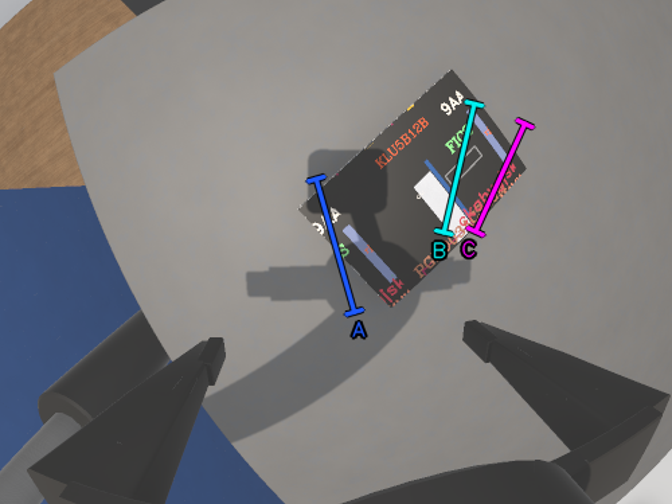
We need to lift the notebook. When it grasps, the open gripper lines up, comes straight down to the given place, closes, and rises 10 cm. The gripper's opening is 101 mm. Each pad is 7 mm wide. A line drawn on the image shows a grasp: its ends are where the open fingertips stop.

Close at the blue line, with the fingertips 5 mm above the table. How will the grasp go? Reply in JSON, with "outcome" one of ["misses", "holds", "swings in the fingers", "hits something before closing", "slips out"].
{"outcome": "slips out"}
